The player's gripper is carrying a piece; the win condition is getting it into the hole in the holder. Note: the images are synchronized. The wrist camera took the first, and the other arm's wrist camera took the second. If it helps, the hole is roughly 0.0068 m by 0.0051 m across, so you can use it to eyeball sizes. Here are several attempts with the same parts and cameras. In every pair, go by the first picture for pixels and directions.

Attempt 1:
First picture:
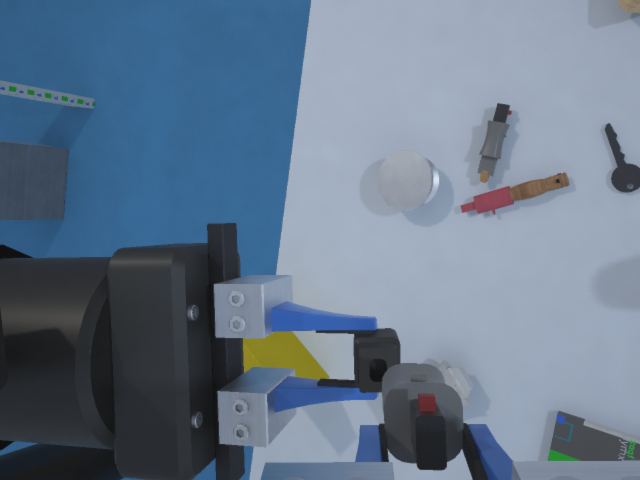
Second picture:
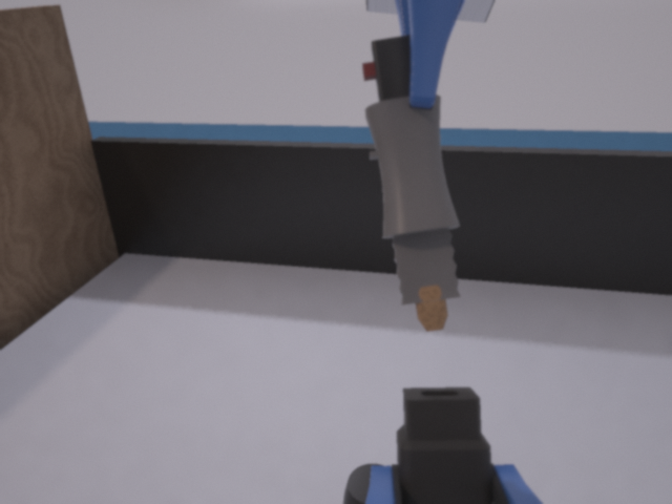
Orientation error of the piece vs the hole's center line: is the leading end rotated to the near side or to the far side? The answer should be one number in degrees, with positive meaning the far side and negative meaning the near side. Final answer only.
6.8
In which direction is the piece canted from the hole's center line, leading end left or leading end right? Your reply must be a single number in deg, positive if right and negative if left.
0.1
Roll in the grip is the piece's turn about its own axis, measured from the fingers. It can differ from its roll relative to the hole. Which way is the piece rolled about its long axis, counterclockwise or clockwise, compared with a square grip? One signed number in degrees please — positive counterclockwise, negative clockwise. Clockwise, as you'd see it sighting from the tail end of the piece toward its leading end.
-0.1
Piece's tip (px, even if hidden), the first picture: [408, 381]
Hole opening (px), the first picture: [378, 370]
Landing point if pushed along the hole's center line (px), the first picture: [405, 370]
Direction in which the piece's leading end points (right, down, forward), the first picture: [0.08, 0.08, 0.99]

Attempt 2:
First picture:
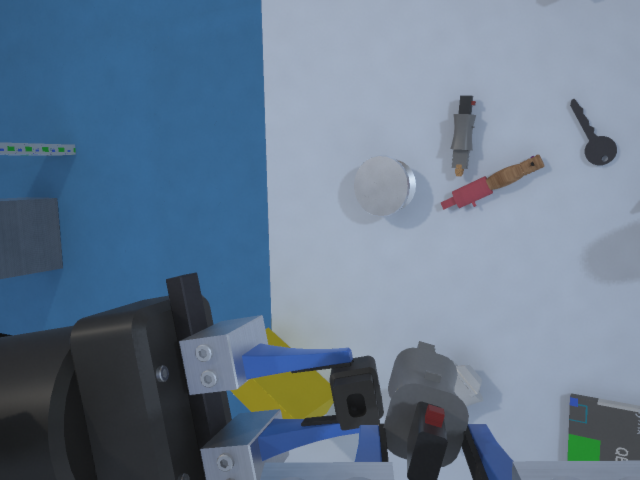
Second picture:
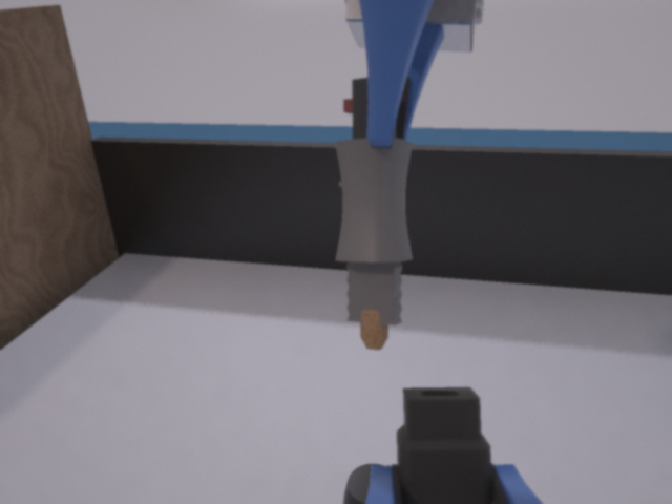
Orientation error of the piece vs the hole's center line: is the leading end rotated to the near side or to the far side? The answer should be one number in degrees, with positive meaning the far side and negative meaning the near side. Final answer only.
-1.4
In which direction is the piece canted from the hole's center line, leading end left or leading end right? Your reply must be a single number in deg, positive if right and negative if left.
5.8
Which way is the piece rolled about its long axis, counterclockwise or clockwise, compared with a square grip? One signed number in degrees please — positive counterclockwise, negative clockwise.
-16.0
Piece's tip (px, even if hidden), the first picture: [420, 357]
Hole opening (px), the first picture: [356, 405]
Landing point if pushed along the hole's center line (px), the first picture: [418, 352]
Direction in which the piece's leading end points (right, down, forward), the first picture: [0.15, -0.07, 0.99]

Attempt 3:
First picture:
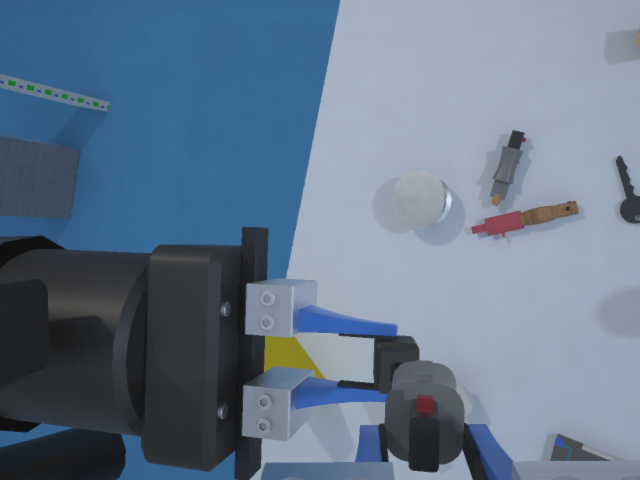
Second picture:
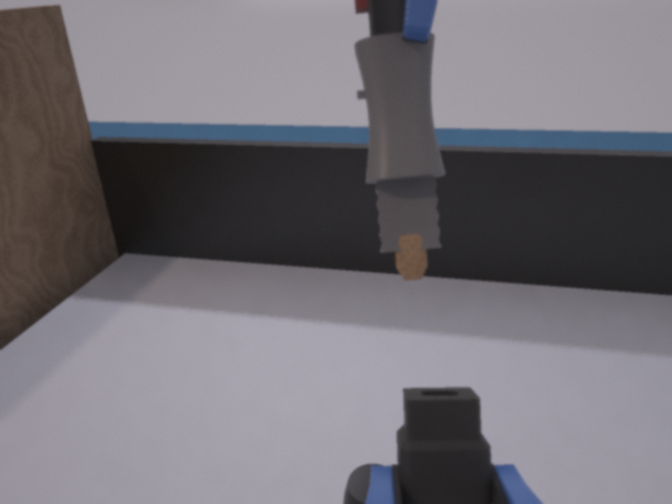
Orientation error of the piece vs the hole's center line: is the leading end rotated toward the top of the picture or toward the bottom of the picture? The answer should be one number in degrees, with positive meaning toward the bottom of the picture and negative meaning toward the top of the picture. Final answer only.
3.5
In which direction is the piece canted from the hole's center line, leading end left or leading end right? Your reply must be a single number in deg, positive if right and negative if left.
6.5
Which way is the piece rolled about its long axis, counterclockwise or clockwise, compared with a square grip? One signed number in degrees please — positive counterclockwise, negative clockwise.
-3.5
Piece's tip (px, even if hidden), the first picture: [423, 378]
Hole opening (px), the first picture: [398, 373]
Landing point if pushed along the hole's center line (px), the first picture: [415, 361]
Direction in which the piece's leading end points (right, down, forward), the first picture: [0.17, 0.06, 0.98]

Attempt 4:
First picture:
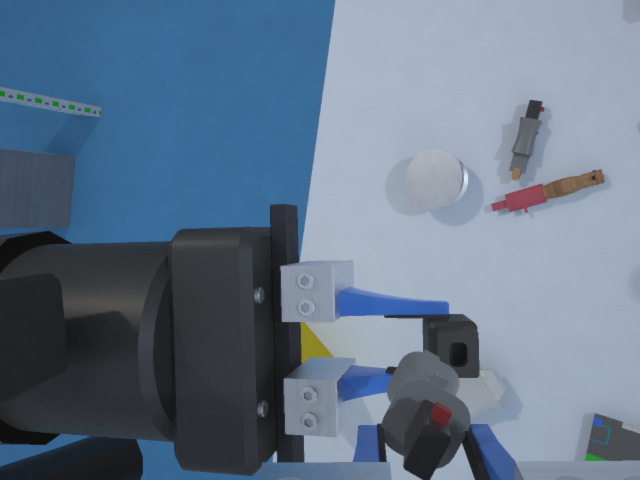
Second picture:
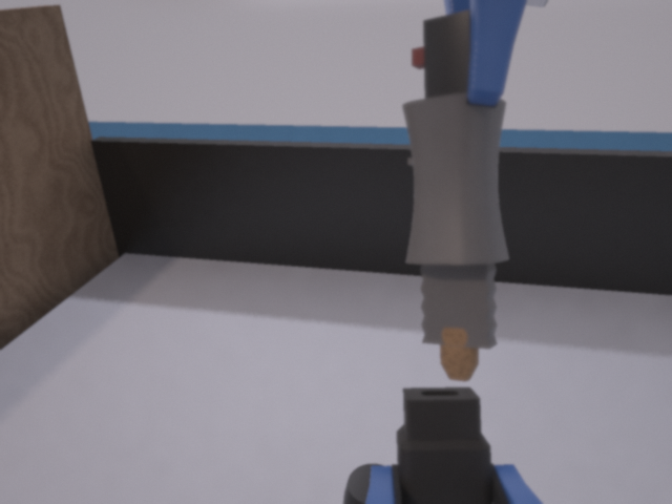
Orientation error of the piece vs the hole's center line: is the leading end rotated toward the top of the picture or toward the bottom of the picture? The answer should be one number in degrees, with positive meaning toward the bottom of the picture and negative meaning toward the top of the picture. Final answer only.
-0.1
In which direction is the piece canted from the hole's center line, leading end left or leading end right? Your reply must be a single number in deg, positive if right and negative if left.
5.6
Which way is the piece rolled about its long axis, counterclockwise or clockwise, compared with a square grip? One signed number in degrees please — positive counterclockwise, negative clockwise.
-28.7
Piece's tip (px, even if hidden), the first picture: [421, 367]
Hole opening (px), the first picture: [458, 354]
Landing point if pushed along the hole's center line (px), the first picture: [419, 363]
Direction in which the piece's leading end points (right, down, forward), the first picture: [0.15, -0.01, 0.99]

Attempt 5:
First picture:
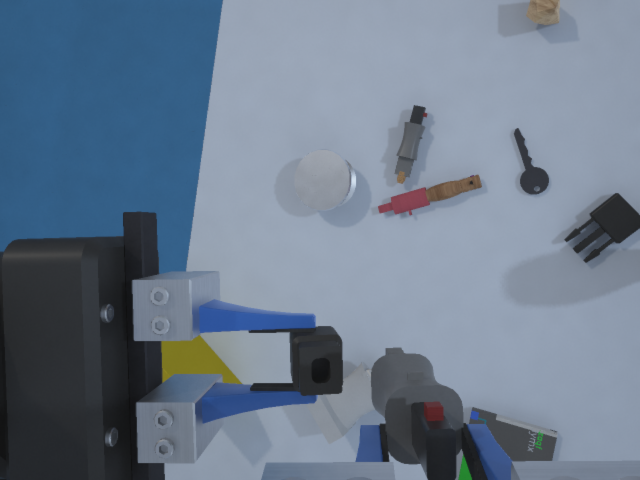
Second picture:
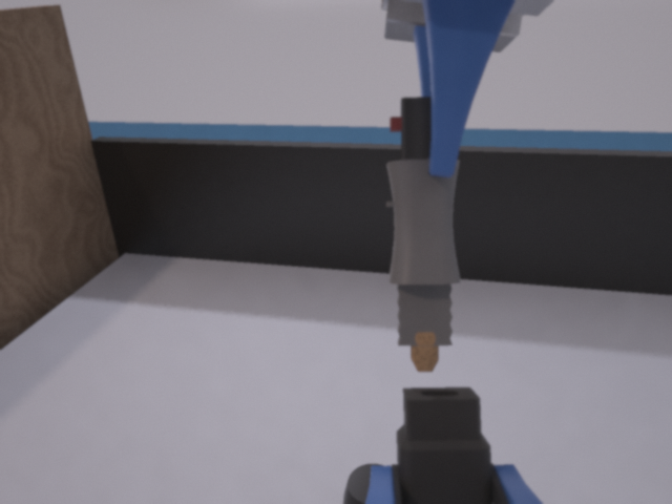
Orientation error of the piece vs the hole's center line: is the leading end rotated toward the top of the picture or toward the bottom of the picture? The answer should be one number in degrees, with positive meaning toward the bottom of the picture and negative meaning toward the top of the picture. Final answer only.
-0.7
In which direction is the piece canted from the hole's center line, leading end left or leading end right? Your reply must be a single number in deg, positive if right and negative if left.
5.4
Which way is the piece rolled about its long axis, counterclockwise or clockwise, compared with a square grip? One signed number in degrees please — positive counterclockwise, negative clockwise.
0.0
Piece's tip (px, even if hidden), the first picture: [390, 364]
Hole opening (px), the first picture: [320, 370]
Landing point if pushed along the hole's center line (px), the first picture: [389, 363]
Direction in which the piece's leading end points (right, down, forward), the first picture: [-0.03, -0.03, 1.00]
